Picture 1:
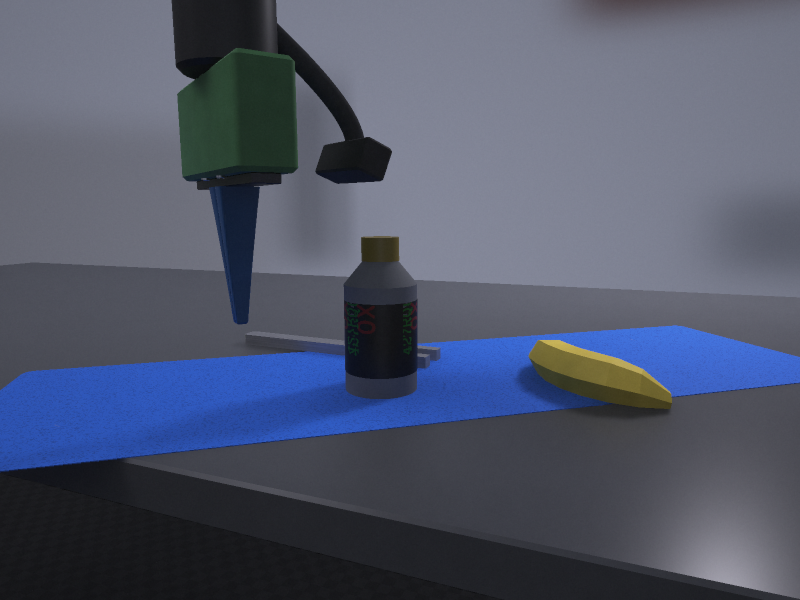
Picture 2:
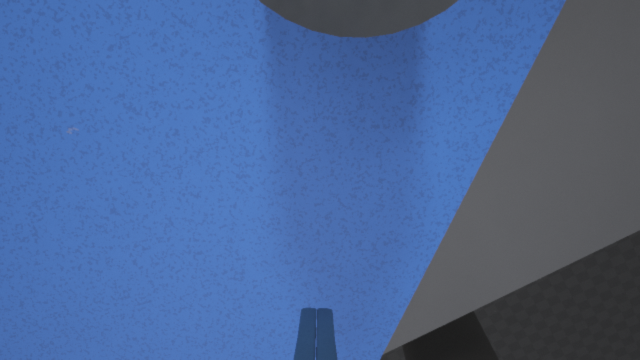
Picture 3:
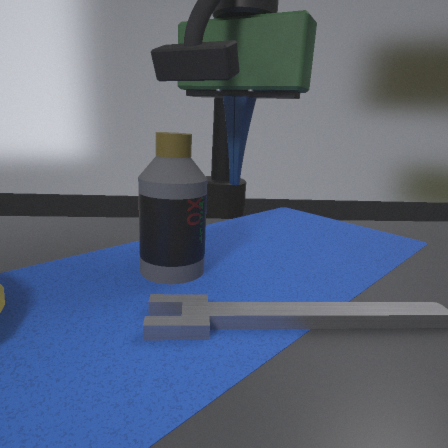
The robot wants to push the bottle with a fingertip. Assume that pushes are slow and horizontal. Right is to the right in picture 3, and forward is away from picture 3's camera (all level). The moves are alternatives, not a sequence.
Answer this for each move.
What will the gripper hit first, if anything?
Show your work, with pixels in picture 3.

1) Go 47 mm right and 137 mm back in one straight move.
Path of the gripper's tip: [234, 184] to [309, 223]
Height above the table: 61 mm to 61 mm
Nothing is in the way.
Answer: Nothing

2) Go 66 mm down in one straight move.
Path of the gripper's tip: [234, 184] to [230, 242]
Height above the table: 61 mm to -5 mm
After 40 mm, the body of the gripper hits the bottle at [182, 133].
Answer: The bottle

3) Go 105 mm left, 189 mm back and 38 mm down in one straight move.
Path of the gripper's tip: [234, 184] to [55, 300]
Height above the table: 61 mm to 23 mm
After 72 mm, a finger hits the bottle at [190, 173].
Answer: The bottle

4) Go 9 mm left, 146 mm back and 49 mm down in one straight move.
Path of the gripper's tip: [234, 184] to [223, 290]
Height above the table: 61 mm to 12 mm
After 108 mm, the body of the gripper hits the bottle at [180, 133].
Answer: The bottle
